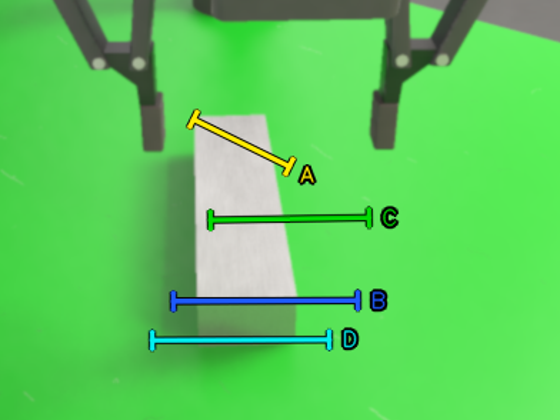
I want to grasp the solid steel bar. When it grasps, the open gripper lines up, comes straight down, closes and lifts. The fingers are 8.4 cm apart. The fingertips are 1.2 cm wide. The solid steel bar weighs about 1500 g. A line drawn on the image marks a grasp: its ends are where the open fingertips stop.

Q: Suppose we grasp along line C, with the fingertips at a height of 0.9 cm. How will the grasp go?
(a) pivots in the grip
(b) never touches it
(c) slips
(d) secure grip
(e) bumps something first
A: e
